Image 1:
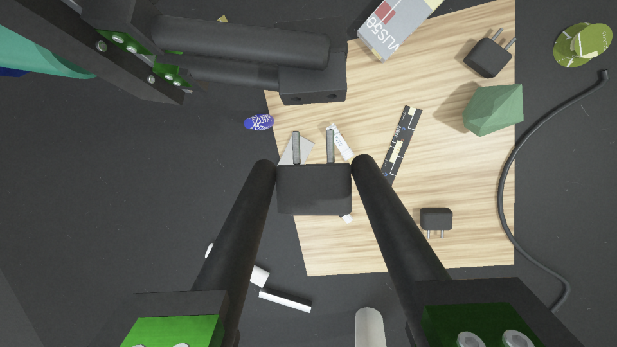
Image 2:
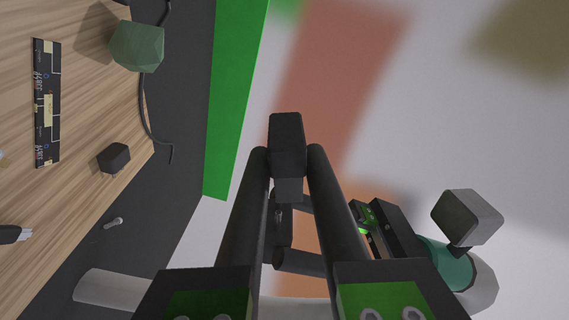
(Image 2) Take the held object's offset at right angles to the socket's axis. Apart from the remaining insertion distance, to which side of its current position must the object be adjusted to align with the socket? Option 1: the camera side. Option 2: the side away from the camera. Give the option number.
2
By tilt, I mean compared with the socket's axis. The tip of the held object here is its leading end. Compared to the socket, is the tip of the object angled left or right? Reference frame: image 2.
Right.
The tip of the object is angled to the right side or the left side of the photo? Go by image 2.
It is angled to the right side.
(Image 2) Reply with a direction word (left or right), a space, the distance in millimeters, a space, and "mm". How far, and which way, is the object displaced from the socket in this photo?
left 6.7 mm
